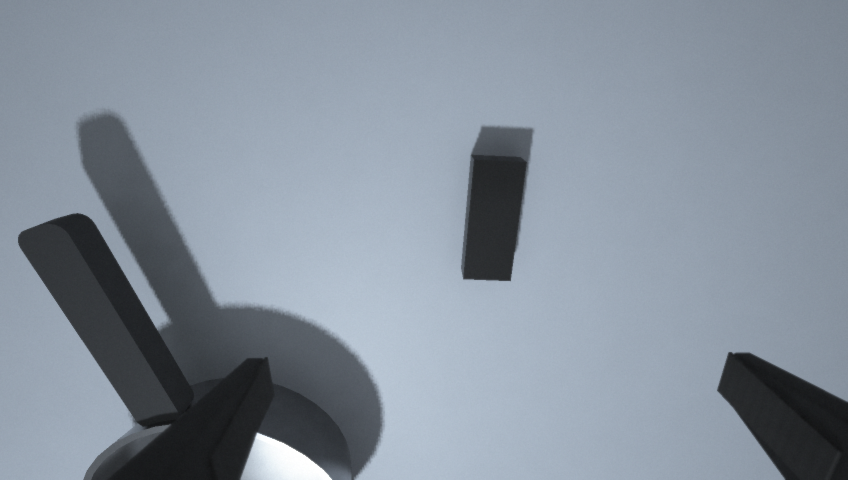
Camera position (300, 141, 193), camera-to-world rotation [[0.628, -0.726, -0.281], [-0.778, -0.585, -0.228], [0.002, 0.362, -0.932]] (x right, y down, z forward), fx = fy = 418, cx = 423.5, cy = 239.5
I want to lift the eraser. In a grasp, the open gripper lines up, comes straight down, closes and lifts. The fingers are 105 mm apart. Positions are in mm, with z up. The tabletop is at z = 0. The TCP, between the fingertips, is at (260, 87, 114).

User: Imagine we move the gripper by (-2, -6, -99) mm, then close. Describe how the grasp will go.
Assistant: The fingers miss it, and close on air.

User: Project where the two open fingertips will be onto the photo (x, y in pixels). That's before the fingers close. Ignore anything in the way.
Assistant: (354, 242) and (583, 239)

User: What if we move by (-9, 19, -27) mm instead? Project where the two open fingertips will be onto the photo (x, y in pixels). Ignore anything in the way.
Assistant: (228, 300) and (591, 296)

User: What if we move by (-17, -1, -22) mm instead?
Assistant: (269, 363) and (625, 359)

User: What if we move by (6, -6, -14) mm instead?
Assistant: (322, 338) and (722, 334)

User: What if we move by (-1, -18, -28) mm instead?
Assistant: (351, 346) and (694, 342)

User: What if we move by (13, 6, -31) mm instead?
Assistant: (314, 265) and (675, 260)

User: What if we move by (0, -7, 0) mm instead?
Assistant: (295, 390) and (739, 385)

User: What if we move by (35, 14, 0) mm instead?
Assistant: (304, 231) and (824, 225)
